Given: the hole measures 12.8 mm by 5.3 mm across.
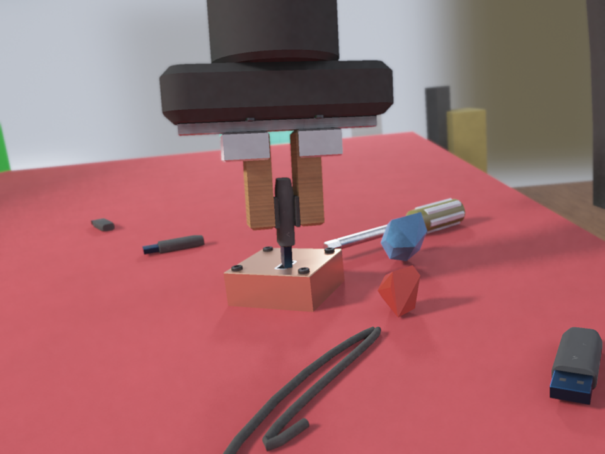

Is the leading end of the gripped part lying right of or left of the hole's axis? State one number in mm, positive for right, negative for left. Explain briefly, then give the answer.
Lower end at [286, 265], hole at [285, 265]
Gap along the axis ≈ 0.3 mm
Pushed straight in, it lands at [286, 265]
Its miss has a component of 1.2 px right
Scale that way ≈ 1.84 px/mm
Offset = 1.2 / 1.84 = 0.7 mm
So: 0.7
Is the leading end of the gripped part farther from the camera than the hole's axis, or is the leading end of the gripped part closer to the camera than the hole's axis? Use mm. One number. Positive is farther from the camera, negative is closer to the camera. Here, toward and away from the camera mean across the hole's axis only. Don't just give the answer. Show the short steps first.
Lower end at [286, 265], hole at [285, 265]
Gap along the axis ≈ 0.3 mm
Pushed straight in, it lands at [286, 265]
Its miss has a component of 0.7 px closer to the camera
Scale that way ≈ 0.53 px/mm
Offset = 0.7 / 0.53 = 1.3 mm
So: -1.3
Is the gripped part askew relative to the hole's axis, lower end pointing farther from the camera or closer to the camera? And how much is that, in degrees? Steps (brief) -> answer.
If it were straight, the gripped part would be seen about 73° from end-on
It's seen about 74° from end-on
Its rear end leans 74 - 73 = 1° farther from the camera, so its lower end points closer to the camera
So: closer, 1 deg
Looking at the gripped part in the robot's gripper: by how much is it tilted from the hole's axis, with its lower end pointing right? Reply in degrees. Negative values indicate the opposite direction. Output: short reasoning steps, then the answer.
Lower end at [286, 265]
30 mm back along its center line: [284, 210]
If it were straight, that would be at [280, 211]
The difference has a component of 3.8 px right
At about 1.88 px/mm, that's 3.8 / 1.88 = 2.0 mm
Its rear end leans asin(2.0 / 30) = 4° that way, so its lower end points left
So: -4
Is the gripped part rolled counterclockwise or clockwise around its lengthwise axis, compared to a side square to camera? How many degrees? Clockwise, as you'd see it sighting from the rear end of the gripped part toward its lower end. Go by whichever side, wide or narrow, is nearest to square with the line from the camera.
counterclockwise, 9 deg
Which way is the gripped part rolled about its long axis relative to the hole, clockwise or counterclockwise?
counterclockwise
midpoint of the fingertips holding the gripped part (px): [285, 226]
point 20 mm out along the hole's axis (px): [281, 229]
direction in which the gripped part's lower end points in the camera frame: [0.04, 0.98, 0.22]
